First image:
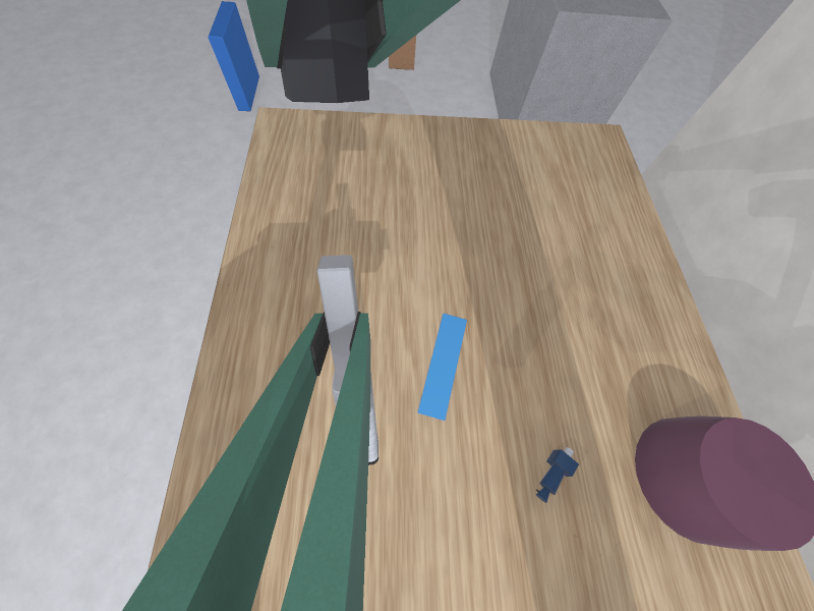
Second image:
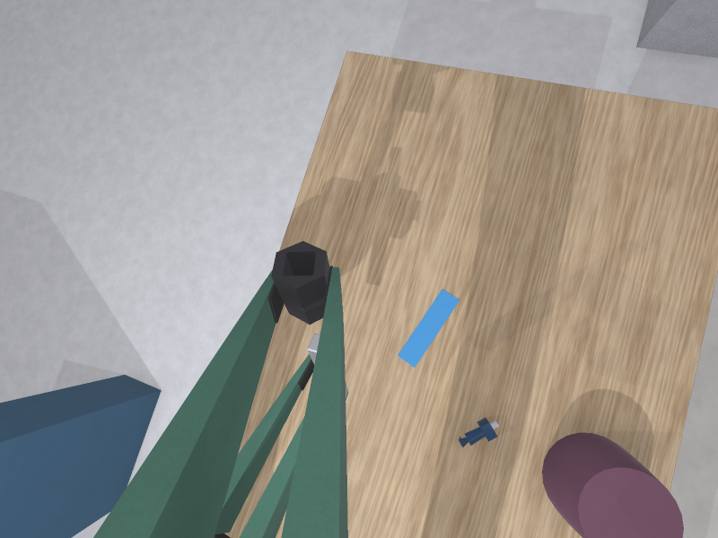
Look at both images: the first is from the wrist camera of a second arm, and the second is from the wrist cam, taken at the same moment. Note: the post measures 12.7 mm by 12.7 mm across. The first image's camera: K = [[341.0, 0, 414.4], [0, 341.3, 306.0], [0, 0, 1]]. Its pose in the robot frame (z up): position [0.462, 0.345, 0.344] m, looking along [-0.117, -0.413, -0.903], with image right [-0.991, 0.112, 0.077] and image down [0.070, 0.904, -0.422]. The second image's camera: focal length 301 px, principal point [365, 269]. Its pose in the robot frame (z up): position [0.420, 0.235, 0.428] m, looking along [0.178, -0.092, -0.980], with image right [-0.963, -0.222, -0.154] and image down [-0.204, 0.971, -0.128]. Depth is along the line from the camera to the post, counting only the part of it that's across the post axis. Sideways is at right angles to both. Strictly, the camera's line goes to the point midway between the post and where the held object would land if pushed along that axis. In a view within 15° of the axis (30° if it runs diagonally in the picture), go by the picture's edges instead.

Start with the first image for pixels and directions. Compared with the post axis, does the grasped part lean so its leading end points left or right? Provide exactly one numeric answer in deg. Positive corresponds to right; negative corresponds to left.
-1
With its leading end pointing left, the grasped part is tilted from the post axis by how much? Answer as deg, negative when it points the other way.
+1
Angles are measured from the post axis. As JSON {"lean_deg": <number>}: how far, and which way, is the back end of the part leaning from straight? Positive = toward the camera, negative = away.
{"lean_deg": 2}
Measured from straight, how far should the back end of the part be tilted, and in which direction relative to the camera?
2°, away from the camera
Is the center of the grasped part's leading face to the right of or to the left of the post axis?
right
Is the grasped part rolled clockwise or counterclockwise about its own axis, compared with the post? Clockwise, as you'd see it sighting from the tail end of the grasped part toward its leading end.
counterclockwise
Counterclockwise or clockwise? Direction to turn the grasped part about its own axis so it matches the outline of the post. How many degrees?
18° clockwise
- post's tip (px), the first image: [334, 261]
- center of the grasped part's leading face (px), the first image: [327, 99]
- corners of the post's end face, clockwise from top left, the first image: [322, 256], [349, 254], [348, 267], [318, 269]
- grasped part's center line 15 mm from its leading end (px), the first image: [319, 35]
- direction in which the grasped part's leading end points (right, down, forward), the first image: [-0.02, 0.81, 0.58]
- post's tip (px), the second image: [319, 343]
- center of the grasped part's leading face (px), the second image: [312, 302]
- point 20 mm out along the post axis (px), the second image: [314, 329]
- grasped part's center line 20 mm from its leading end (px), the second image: [305, 281]
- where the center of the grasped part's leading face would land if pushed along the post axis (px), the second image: [325, 345]
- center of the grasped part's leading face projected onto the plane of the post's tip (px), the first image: [347, 261]
